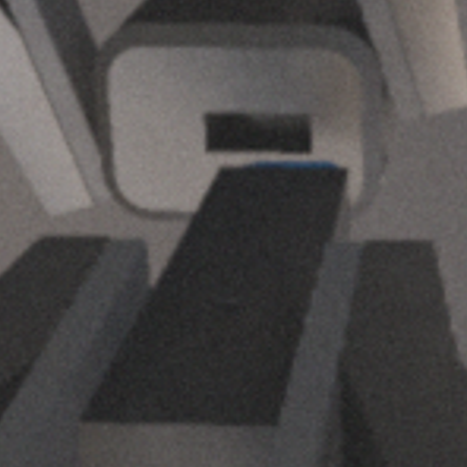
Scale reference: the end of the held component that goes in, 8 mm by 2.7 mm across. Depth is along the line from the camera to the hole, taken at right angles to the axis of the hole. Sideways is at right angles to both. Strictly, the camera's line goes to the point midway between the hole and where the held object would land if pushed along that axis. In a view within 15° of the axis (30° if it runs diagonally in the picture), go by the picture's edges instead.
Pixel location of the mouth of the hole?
(258, 133)
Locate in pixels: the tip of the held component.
(295, 172)
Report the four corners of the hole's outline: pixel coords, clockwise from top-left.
(203, 111), (311, 113), (312, 154), (205, 152)
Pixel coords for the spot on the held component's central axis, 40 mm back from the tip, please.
(206, 422)
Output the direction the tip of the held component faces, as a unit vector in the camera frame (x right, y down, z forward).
[0.02, -0.38, 0.93]
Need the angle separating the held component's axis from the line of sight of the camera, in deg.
21°
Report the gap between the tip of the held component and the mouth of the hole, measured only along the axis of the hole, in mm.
7.0 mm
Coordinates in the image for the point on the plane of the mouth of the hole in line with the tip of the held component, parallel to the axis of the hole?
(306, 143)
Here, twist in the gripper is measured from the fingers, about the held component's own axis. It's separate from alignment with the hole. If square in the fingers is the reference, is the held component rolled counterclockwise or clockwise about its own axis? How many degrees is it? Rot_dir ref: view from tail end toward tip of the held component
0°
